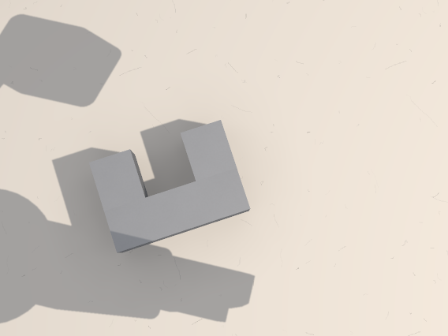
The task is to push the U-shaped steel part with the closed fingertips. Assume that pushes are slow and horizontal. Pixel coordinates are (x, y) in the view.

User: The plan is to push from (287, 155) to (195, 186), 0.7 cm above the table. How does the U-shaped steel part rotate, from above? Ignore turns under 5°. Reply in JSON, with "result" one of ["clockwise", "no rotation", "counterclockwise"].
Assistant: {"result": "no rotation"}
